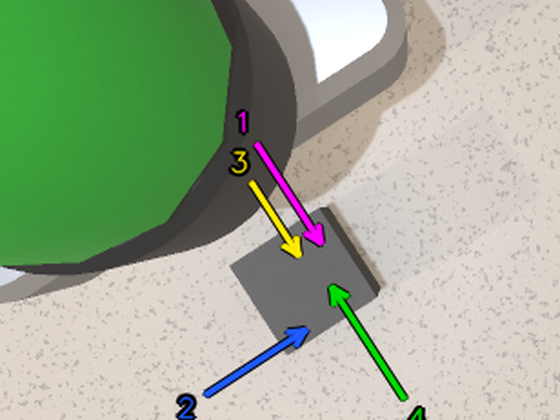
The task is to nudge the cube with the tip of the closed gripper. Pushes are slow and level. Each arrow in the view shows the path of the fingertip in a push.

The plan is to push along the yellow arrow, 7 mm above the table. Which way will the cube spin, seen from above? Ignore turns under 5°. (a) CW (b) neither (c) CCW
b

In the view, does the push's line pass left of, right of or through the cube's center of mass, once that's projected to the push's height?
Through it

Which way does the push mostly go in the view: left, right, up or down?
down
